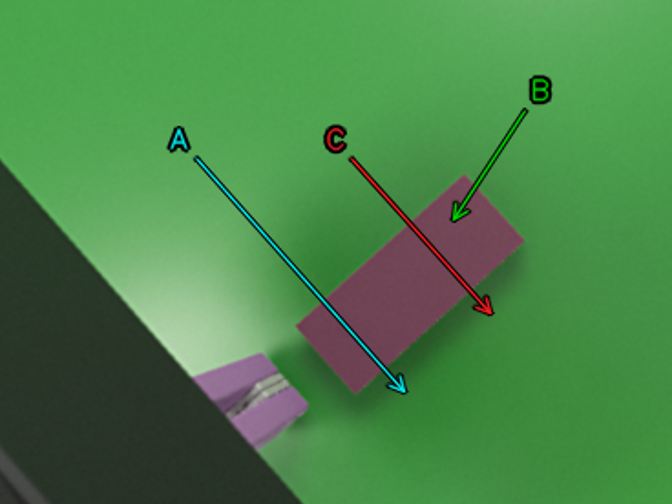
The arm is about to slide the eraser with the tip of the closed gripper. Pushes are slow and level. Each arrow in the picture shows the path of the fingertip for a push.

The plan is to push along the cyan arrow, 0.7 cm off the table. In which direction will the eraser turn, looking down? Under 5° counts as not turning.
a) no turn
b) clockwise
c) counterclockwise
c
